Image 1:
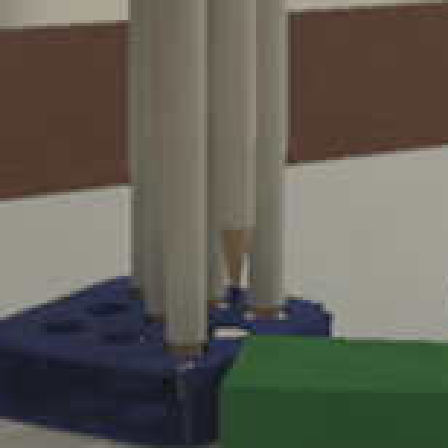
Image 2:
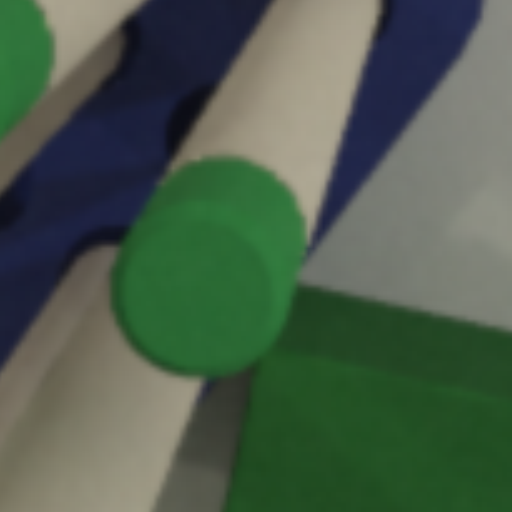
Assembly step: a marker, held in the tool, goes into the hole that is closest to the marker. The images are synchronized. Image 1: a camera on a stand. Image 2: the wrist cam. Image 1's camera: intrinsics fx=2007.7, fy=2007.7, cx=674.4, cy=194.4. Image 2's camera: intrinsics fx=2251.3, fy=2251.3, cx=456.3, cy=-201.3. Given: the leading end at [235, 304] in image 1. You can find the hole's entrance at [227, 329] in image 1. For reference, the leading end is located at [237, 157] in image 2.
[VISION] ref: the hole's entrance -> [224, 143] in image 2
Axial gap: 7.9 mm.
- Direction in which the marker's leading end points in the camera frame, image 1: [-0.05, 0.97, 0.22]
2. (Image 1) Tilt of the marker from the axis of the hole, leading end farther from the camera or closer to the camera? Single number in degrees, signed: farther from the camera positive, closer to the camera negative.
0
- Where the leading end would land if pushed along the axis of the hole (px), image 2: [244, 142]
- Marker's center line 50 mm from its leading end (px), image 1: [235, 142]
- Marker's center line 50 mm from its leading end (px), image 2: [178, 274]
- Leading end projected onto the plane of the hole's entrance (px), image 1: [235, 329]
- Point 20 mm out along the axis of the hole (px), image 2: [203, 181]
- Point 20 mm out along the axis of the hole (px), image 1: [227, 266]
